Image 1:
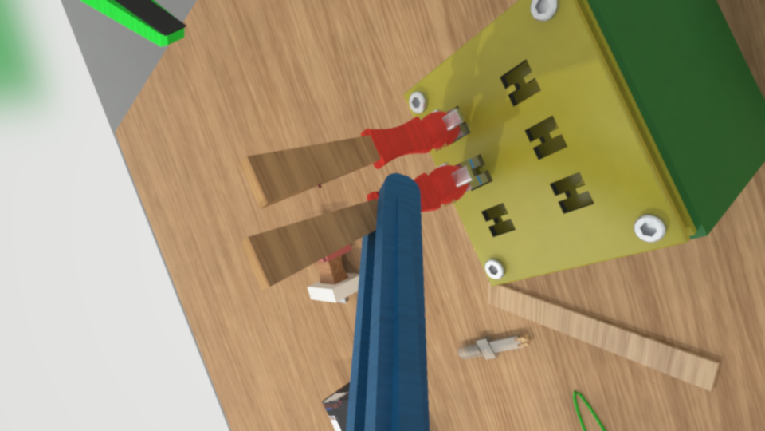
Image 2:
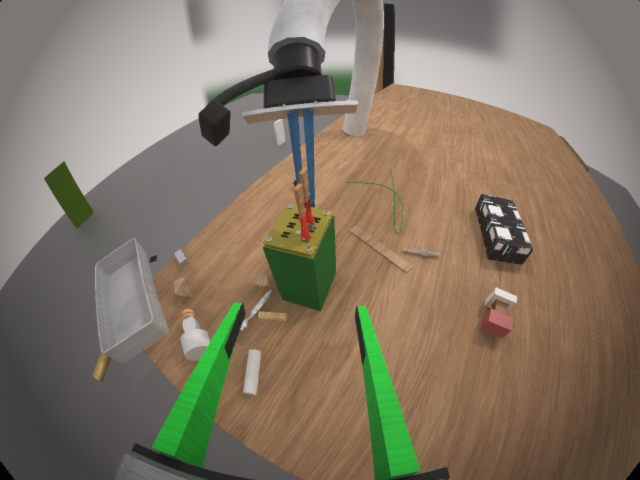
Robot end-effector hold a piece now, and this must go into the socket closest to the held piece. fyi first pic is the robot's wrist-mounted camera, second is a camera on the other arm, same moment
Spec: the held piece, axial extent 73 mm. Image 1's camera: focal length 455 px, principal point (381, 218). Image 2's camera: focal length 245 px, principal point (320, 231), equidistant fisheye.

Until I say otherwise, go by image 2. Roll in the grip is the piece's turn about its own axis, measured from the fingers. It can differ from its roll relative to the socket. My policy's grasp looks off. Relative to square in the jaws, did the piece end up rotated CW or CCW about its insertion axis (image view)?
CW
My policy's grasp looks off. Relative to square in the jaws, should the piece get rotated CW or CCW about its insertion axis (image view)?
CCW
